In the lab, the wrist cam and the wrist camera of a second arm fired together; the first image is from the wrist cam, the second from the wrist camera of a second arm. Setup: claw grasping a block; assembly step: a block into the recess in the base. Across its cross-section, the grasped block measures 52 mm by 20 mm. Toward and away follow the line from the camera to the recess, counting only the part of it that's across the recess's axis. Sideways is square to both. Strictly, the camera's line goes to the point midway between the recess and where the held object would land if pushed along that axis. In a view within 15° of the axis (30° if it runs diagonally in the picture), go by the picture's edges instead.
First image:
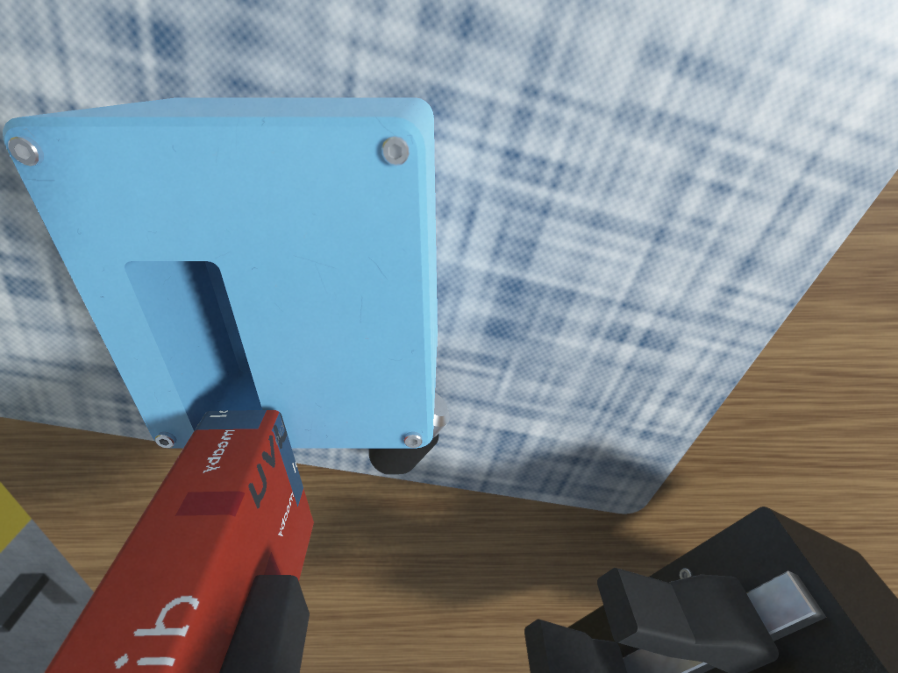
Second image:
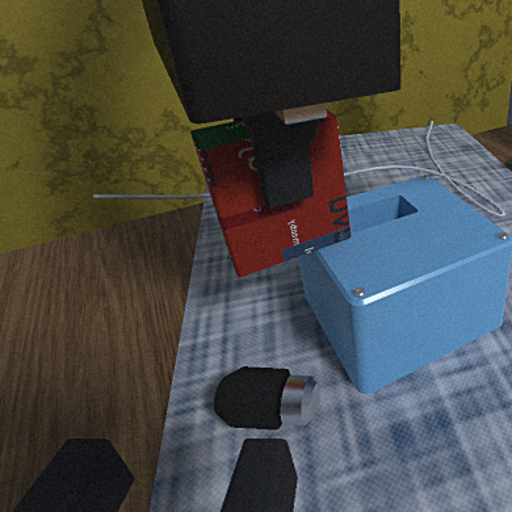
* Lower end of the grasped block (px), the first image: (265, 474)
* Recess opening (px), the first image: (205, 360)
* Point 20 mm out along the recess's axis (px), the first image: (160, 416)
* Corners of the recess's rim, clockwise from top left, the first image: (121, 261), (217, 261), (270, 437), (196, 437)
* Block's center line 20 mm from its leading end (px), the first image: (240, 539)
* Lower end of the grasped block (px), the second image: (291, 244)
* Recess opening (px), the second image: (365, 216)
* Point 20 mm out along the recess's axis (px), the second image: (363, 182)
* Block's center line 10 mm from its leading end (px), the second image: (287, 227)
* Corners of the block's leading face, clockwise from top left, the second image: (228, 252), (336, 216), (352, 237), (238, 278)
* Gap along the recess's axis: 1 mm
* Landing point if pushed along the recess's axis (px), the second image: (292, 246)
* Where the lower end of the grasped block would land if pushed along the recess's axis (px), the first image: (266, 471)

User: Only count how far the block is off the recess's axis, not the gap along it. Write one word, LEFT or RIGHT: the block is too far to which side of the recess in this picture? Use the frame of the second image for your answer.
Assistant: LEFT

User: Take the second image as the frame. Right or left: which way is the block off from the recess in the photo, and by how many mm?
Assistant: Left, 36 mm

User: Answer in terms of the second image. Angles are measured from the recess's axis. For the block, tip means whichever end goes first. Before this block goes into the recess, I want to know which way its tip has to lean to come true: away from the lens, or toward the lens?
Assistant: Toward the lens

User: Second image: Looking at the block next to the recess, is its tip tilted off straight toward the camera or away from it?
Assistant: Its tip is tilted off away from the camera.

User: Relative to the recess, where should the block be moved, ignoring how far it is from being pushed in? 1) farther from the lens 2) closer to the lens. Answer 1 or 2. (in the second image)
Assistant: 1

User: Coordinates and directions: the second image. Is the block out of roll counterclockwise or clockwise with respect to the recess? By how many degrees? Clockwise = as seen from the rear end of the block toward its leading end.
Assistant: 0.0 degrees

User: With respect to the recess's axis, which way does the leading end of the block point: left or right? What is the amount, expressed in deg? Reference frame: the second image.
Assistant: 1.6 degrees right

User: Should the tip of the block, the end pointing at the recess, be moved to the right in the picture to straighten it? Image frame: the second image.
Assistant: No
